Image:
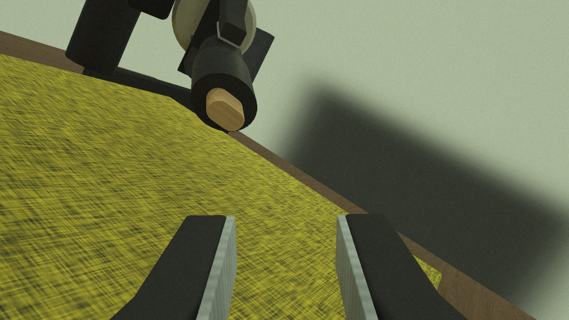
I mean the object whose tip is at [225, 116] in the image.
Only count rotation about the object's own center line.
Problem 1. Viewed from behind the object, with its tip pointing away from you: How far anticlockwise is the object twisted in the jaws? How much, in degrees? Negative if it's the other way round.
13

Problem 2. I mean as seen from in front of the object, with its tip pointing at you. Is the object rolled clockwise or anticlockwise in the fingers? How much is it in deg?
Clockwise, 13°

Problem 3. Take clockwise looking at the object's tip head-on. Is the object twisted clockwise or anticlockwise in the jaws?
Clockwise

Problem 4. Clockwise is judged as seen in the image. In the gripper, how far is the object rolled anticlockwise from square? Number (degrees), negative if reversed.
-13
